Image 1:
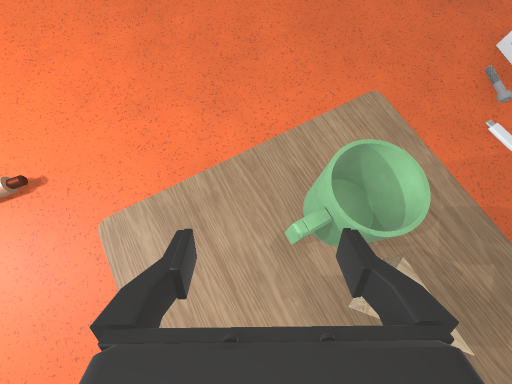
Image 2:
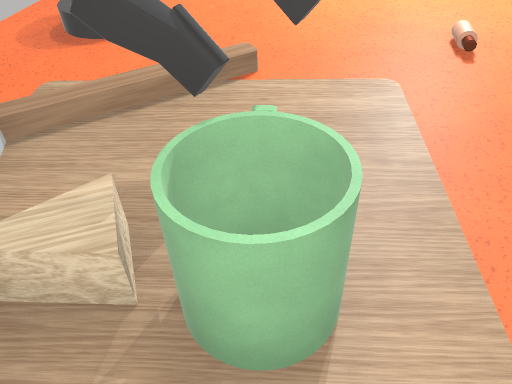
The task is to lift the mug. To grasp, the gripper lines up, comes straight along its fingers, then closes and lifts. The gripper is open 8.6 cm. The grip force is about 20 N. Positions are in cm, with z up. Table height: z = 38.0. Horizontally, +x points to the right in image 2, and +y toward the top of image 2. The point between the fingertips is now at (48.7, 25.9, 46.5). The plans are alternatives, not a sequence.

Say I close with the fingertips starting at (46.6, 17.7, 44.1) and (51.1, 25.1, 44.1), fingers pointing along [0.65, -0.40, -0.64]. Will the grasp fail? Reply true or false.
true

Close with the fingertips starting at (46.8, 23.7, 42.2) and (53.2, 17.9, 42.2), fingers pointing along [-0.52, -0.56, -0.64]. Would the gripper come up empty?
No.

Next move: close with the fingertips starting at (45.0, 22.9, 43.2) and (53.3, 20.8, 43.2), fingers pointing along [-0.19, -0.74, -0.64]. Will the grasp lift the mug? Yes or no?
Yes

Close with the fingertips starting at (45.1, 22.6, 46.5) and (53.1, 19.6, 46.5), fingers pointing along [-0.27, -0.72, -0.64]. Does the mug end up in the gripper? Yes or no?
No

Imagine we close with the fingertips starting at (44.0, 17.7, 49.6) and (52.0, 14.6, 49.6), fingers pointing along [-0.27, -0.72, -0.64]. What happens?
The fingers miss it, and close on air.

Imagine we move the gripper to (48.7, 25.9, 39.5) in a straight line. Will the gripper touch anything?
No.

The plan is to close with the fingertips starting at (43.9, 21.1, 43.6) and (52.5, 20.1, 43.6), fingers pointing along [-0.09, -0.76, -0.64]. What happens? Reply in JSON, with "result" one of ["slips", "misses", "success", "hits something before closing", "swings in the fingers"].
{"result": "success"}

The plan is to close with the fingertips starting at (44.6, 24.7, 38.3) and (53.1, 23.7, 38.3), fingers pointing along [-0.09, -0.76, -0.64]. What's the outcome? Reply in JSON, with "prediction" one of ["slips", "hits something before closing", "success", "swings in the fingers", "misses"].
{"prediction": "hits something before closing"}
